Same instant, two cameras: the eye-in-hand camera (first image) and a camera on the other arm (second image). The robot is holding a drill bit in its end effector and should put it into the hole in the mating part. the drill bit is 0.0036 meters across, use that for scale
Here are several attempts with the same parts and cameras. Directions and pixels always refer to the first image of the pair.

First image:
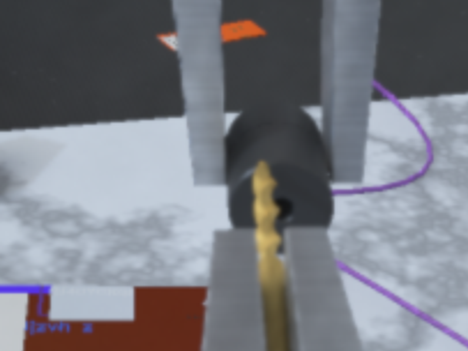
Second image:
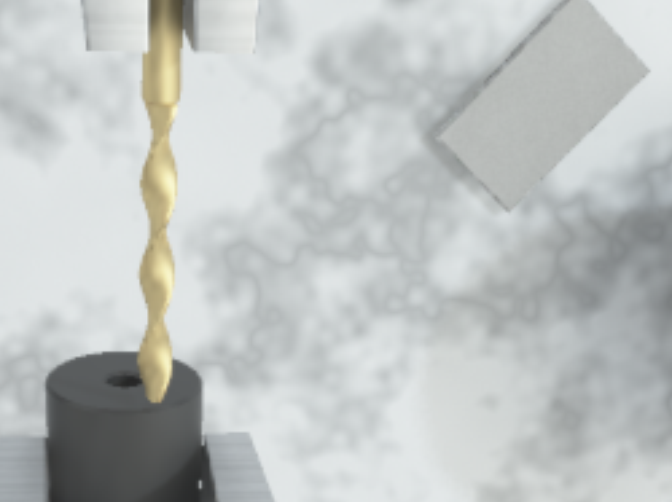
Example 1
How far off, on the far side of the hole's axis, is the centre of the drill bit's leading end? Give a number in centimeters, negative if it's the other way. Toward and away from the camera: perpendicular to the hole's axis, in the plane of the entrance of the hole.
-0.78
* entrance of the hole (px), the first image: [281, 210]
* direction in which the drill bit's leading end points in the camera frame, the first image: [-0.11, -0.57, 0.81]

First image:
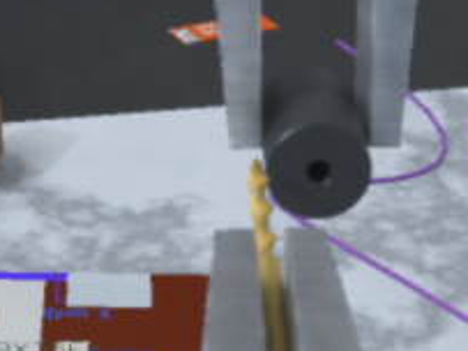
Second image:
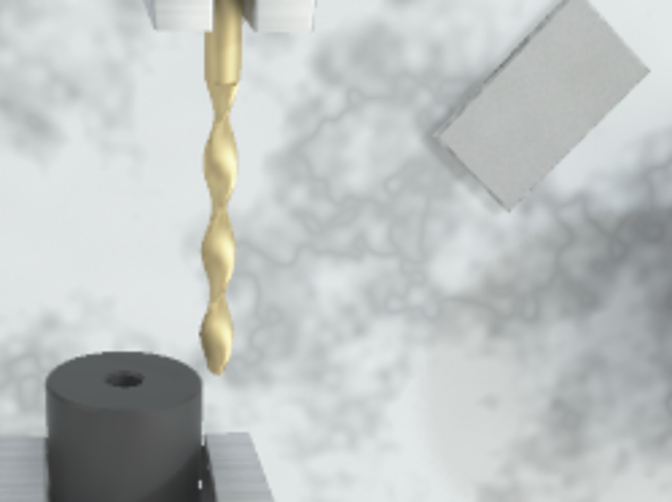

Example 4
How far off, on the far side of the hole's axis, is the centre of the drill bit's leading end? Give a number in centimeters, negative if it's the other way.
-0.31
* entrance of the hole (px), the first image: [319, 173]
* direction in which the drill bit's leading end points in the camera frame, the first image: [-0.13, -0.58, 0.80]

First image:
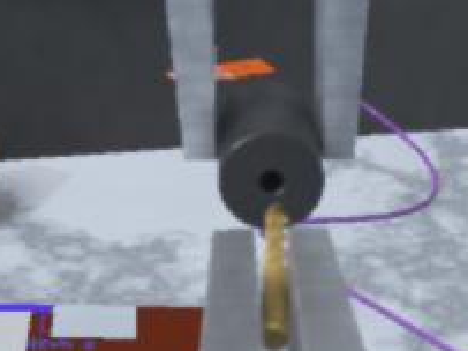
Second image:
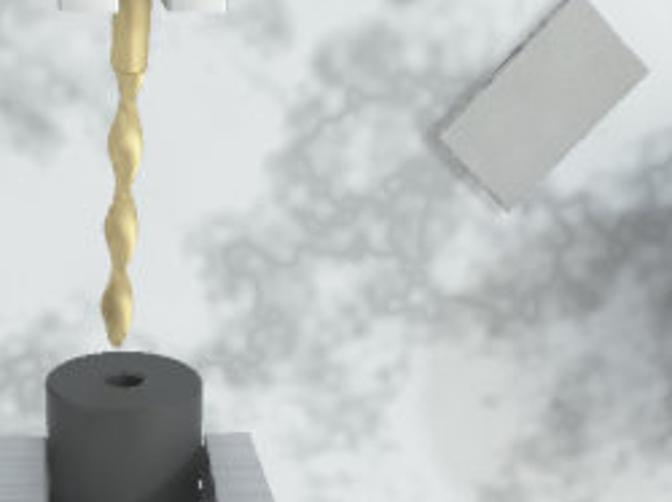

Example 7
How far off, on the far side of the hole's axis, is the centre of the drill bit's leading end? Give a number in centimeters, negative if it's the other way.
+0.37
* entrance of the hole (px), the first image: [271, 183]
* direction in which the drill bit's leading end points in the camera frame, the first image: [-0.07, -0.40, 0.91]

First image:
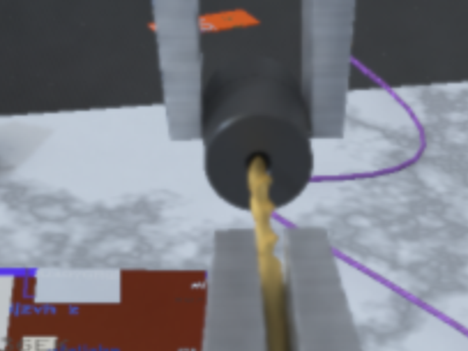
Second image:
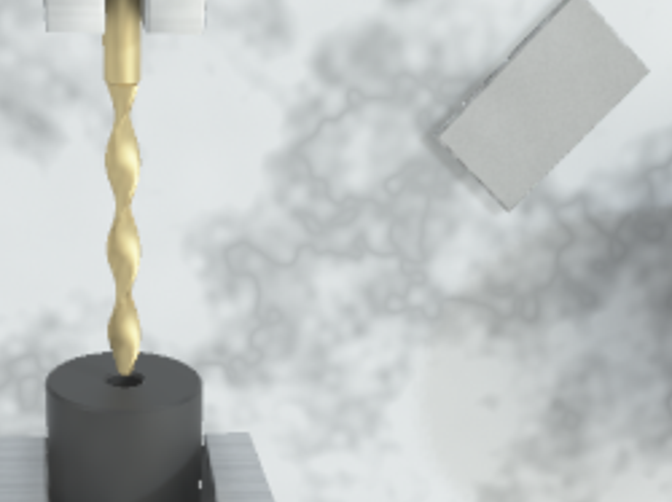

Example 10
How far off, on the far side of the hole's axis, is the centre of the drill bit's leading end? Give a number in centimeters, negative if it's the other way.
0.00
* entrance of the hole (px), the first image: [259, 164]
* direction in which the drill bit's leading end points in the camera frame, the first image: [-0.12, -0.59, 0.80]

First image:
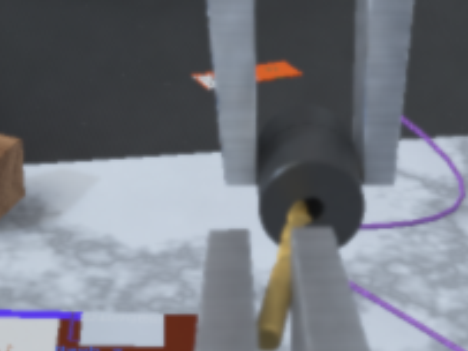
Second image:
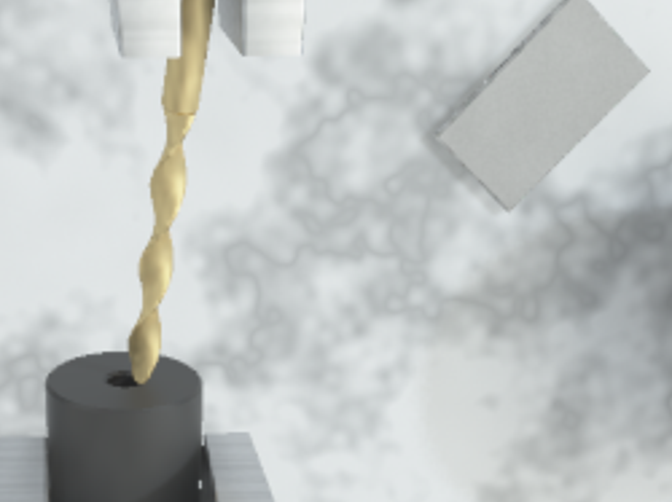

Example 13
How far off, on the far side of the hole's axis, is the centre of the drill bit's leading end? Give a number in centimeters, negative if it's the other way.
-0.02
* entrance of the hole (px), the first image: [312, 210]
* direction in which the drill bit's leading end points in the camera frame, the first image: [0.02, -0.41, 0.91]

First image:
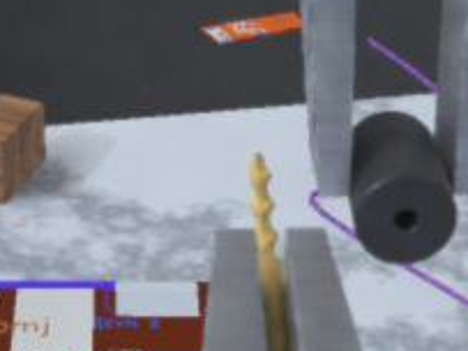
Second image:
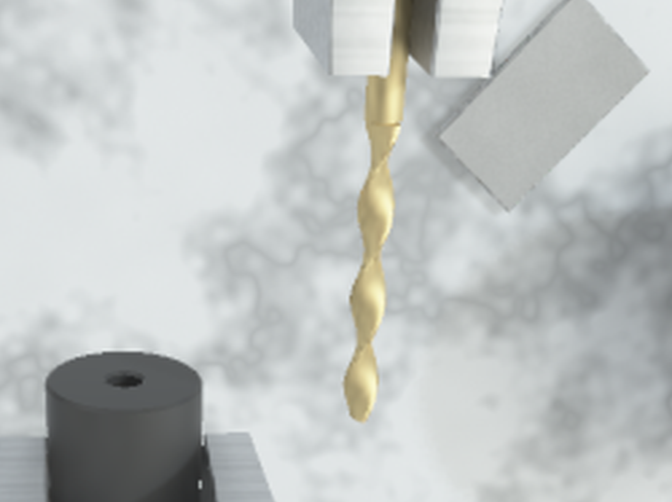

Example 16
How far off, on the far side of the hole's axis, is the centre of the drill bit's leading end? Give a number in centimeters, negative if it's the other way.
-1.55
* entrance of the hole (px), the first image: [406, 221]
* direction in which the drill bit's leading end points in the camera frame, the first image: [-0.12, -0.61, 0.79]
